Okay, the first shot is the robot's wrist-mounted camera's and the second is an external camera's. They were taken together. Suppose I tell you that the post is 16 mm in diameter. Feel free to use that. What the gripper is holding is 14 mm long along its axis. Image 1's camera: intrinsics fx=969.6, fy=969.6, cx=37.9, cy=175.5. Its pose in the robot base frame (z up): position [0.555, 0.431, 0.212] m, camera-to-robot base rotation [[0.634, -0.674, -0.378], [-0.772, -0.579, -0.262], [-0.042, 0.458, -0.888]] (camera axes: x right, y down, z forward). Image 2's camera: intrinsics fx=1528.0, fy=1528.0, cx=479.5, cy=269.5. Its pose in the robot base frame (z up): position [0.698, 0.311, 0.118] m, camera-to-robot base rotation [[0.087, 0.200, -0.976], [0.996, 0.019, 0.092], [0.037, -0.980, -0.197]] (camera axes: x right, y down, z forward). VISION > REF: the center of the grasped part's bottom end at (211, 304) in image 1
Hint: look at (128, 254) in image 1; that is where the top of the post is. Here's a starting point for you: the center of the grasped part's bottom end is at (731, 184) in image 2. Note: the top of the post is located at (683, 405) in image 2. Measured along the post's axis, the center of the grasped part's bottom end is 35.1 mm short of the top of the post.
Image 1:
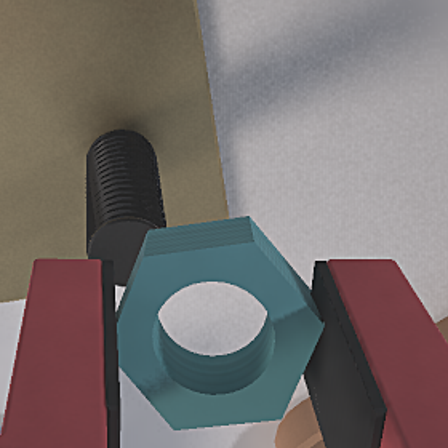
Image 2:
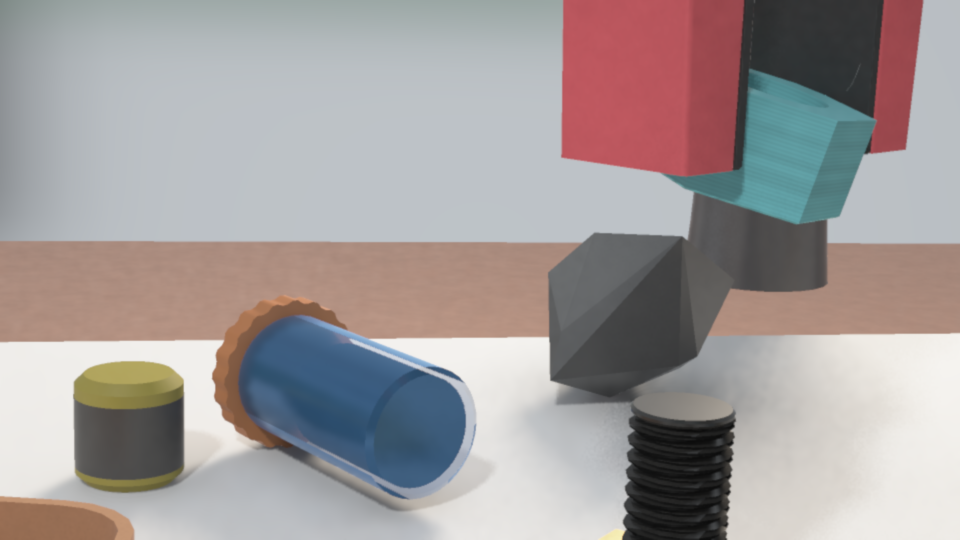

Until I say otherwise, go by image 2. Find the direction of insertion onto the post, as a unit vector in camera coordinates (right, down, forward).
[-0.04, 0.98, 0.20]

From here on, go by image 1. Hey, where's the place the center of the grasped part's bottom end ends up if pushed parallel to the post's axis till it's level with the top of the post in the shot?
(189, 193)

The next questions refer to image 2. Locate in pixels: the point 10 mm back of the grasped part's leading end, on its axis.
(757, 112)

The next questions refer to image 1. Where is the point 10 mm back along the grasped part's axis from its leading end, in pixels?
(212, 329)

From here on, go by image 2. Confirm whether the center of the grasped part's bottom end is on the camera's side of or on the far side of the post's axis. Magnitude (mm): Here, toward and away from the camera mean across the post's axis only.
16 mm to the camera's side

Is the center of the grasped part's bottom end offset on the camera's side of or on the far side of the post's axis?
camera's side

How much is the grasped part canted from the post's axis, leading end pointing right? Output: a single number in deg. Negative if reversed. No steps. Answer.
-16

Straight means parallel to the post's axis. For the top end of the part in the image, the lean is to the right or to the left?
right

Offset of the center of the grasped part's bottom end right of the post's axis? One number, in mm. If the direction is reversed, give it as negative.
+5

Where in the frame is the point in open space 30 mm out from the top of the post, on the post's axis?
(696, 202)

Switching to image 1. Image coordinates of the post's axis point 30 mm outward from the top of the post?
(135, 353)

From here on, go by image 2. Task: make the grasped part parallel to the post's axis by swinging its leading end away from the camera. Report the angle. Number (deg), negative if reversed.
-3

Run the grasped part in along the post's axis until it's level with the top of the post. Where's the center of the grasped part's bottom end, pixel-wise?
(713, 441)
